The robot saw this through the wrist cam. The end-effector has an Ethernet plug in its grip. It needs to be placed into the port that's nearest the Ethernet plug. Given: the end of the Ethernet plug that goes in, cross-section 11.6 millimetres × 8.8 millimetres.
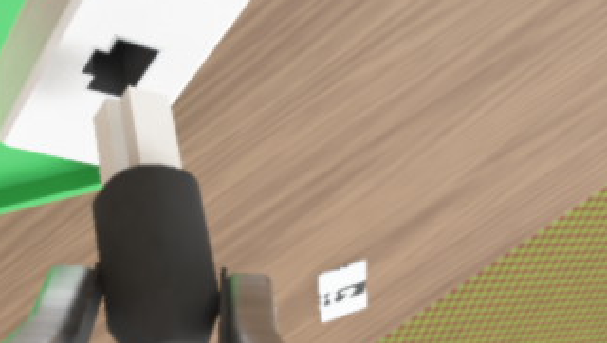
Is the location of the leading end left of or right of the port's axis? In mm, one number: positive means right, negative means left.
0.8
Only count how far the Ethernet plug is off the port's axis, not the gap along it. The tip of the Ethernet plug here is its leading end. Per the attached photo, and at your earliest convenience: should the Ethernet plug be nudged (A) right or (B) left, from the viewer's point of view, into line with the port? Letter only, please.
B
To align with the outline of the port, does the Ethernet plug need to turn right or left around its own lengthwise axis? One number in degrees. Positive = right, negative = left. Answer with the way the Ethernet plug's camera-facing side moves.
0
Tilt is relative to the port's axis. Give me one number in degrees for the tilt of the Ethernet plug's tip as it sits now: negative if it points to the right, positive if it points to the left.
+3°
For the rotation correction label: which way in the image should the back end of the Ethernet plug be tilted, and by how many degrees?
Left, 3°
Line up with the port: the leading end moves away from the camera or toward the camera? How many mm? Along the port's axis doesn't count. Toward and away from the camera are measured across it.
0.7 mm toward
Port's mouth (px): (122, 69)
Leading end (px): (131, 113)
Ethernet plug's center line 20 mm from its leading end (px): (149, 223)
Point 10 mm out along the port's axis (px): (127, 120)
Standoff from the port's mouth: 8.2 mm
